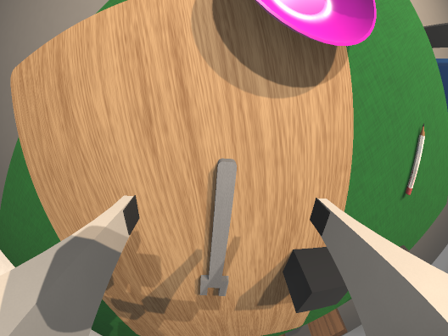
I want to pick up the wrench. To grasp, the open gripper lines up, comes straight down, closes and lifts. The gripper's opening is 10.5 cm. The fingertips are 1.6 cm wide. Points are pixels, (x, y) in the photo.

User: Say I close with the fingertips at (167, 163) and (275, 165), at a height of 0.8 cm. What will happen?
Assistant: It swings in the fingers, since they grip too far from its center of mass.
